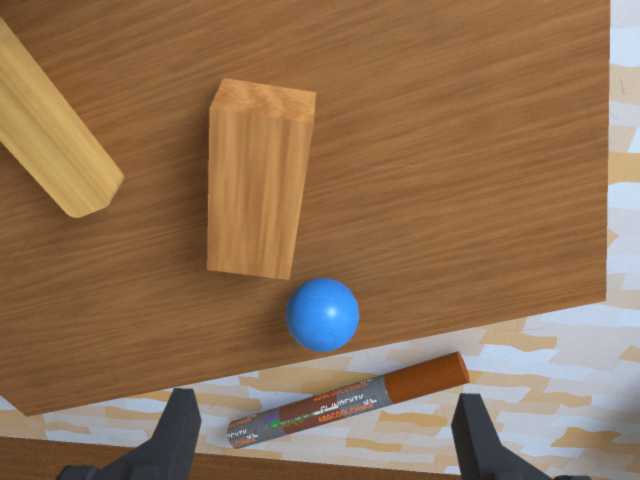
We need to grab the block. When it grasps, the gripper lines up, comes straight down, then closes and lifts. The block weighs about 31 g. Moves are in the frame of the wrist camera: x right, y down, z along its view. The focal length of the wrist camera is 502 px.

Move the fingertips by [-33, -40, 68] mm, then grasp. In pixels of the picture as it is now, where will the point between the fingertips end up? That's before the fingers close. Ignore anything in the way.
[242, 249]

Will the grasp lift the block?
Yes
